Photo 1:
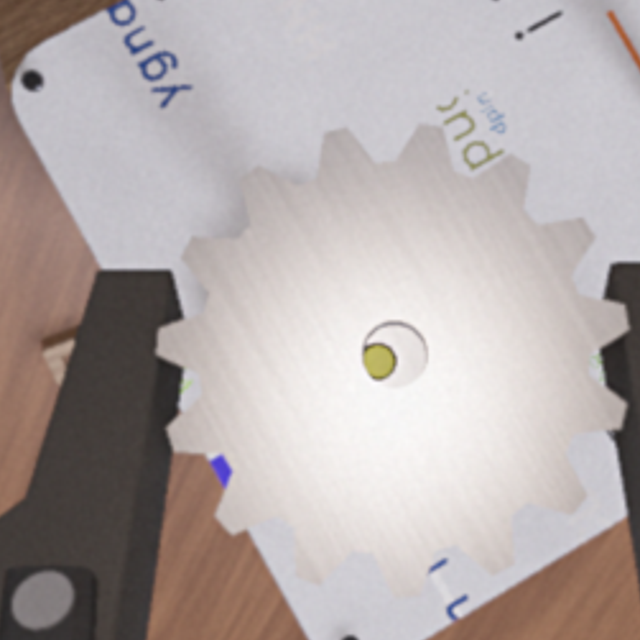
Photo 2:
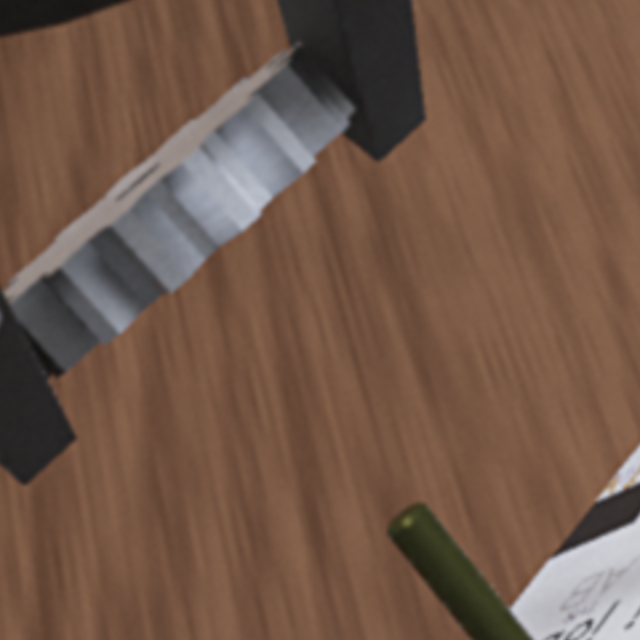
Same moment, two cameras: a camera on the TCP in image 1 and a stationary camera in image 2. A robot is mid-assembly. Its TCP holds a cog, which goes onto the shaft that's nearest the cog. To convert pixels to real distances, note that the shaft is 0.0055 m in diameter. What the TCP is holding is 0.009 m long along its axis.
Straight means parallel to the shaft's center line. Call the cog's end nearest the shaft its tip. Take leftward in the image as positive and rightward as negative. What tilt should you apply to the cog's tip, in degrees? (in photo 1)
3°

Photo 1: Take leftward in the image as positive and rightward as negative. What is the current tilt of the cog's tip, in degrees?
-3°

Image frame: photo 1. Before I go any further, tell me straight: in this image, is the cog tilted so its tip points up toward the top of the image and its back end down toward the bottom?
No
